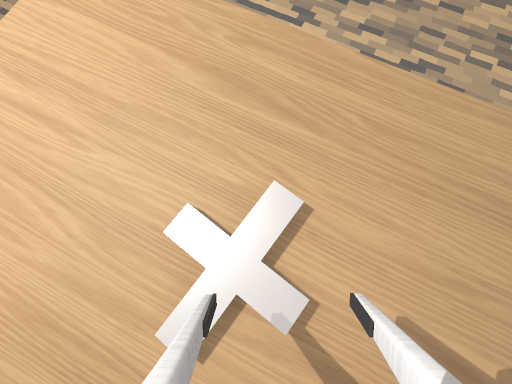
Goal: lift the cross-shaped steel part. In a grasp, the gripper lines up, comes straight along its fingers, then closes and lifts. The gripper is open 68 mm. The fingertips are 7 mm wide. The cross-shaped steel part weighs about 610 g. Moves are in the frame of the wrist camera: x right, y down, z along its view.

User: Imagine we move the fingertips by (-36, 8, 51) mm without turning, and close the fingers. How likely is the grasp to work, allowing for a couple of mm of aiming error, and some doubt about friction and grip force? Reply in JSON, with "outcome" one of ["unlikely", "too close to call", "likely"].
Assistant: {"outcome": "unlikely"}

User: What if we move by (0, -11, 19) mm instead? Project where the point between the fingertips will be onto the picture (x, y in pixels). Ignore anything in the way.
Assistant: (278, 265)

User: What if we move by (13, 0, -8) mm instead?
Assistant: (312, 306)

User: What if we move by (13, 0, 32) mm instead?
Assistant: (297, 276)

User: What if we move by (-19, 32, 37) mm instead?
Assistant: (247, 321)

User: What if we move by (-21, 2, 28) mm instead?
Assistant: (244, 282)

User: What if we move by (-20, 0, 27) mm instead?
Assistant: (245, 278)

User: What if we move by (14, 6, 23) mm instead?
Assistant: (300, 290)

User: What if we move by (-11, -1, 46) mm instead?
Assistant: (259, 267)
